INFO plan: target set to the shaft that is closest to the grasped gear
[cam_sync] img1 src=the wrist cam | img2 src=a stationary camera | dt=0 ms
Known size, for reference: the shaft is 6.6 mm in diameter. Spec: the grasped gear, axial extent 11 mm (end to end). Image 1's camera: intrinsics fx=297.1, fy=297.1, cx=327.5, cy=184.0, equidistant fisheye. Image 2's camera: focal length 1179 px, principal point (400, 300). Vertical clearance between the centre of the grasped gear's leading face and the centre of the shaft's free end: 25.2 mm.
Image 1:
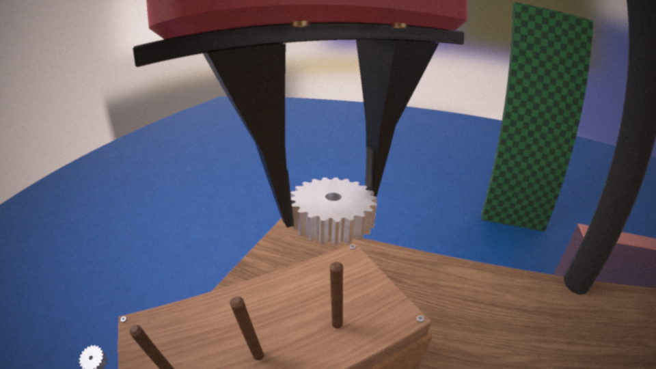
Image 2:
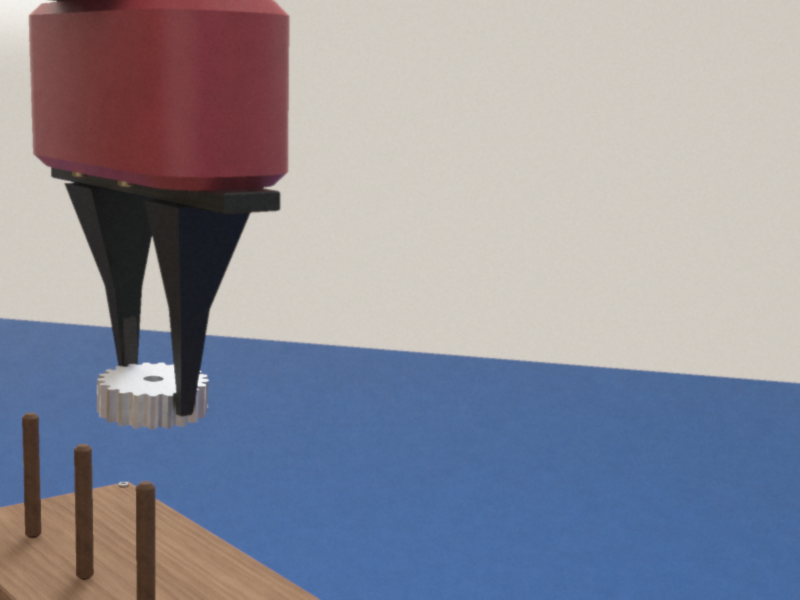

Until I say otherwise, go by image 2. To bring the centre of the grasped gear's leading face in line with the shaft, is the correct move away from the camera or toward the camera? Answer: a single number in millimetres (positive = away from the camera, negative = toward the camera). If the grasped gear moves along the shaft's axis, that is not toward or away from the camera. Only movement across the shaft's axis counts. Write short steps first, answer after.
Image 2: bottom at (152, 410), shaft at (145, 482)
Image 1: bottom at (332, 219), shaft at (336, 264)
Let g be the gap along the axis, d the offset away from image 2's camera, and s the offset to the right in image 2
s ≈ 2.6 mm
In image 2 it looks 24.2 mm out along the axis: 0.94 g + 0.33 d = 24.2
In image 1 it looks -1.3 mm across the axis (right is positive): -1.0 d - 0.01 s = -1.3
Solving: g = 25.3 mm, d = 1.3 mm
Answer: -1.3
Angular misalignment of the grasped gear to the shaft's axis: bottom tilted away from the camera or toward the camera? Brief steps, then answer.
If it were straight, the grasped gear would be seen about 74° from end-on
It's seen about 71° from end-on
Its back end leans 74 - 71 = 3° toward the camera, so its bottom points away from the camera
Answer: Away
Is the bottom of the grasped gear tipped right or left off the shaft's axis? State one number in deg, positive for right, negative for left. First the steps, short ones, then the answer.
Bottom at (152, 410)
10 mm back along its center line: (153, 382)
If it were straight, that would be at (152, 382)
The difference has a component of 0.8 px right
At about 3.02 px/mm, that's 0.8 / 3.02 = 0.3 mm
Its back end leans asin(0.3 / 10) = 2° that way, so its bottom points left
Answer: -2
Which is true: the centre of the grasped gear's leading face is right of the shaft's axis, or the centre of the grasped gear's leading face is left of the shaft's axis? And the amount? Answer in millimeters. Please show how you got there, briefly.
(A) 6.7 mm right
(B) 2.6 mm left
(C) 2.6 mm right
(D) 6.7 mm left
Bottom at (152, 410), shaft at (145, 482)
Gap along the axis ≈ 25.2 mm
Pushed straight on, it lands at (153, 481)
Its miss has a component of 7.6 px right
Scale that way ≈ 2.98 px/mm
Offset = 7.6 / 2.98 = 2.6 mm
Answer: C
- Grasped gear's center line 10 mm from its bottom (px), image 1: (333, 199)
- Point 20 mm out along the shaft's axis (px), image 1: (335, 232)
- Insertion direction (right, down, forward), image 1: [0.03, 0.88, 0.48]
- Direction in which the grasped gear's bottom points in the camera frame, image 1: [-0.03, 0.89, 0.46]
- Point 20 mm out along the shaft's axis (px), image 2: (145, 426)
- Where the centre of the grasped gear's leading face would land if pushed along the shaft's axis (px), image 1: (333, 260)
